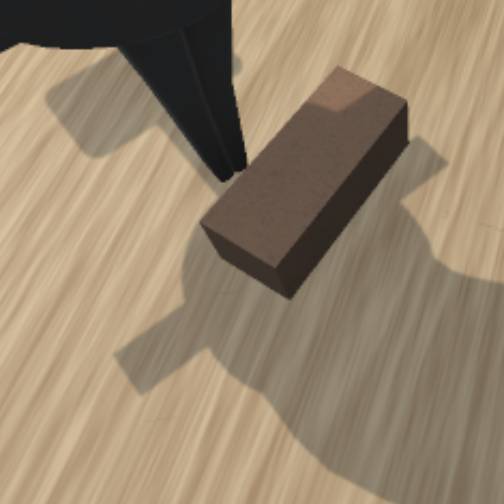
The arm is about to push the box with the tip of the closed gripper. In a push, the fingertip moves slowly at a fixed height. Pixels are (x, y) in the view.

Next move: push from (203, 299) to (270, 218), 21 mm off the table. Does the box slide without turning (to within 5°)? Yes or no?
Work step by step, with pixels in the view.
In the view, it goes mostly up.
The center of mass is at (314, 178). Projected to the push's height, it's at (311, 168).
The push's line passes through the center of mass.
Pushing up, through the center of mass, slides it with almost no turn.
Answer: Yes
